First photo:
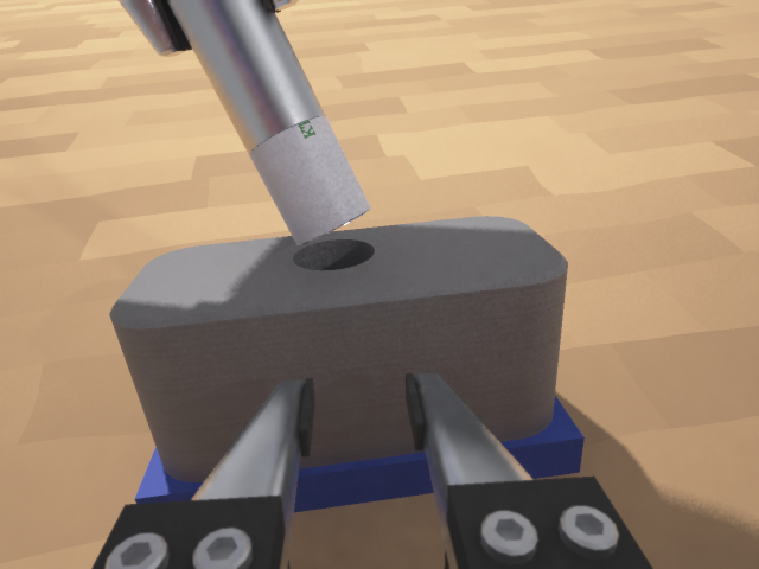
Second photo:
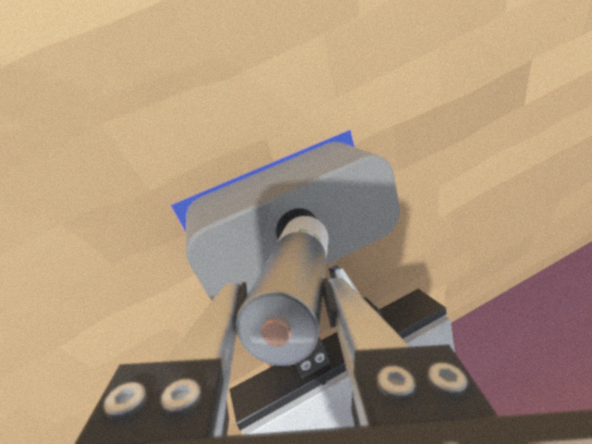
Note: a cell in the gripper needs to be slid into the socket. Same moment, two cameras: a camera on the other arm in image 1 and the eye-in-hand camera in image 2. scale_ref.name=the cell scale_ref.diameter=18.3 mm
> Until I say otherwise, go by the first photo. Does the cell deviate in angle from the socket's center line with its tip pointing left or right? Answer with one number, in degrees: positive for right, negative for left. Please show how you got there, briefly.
Tip at (334, 227)
30 mm back along its center line: (268, 98)
If it were straight, that would be at (317, 81)
The difference has a component of 52.4 px left
At about 4.99 px/mm, that's 52.4 / 4.99 = 10.5 mm
Its rear end leans asin(10.5 / 30) = 20° that way, so its tip points right
Answer: 20
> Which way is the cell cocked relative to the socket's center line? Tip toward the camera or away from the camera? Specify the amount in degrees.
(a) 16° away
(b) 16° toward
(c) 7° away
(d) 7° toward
b
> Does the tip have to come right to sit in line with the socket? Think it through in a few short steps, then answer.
Tip at (334, 227), socket at (333, 253)
Gap along the axis ≈ 6.8 mm
Pushed straight in, it lands at (338, 256)
Its miss has a component of 3.9 px right
Scale that way ≈ 4.39 px/mm
Offset = 3.9 / 4.39 = 0.9 mm
Answer: No
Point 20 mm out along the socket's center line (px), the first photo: (323, 166)
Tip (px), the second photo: (305, 237)
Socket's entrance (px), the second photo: (297, 229)
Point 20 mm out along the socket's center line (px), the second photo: (313, 249)
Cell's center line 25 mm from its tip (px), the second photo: (298, 261)
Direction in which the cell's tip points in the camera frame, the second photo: [0.12, -0.27, 0.96]
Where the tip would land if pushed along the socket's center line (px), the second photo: (300, 231)
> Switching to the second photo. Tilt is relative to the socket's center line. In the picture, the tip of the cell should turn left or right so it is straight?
left
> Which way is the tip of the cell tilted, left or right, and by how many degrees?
Right, 25 degrees
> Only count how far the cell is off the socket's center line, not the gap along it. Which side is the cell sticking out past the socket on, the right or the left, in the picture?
right
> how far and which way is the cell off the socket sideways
1.4 mm right
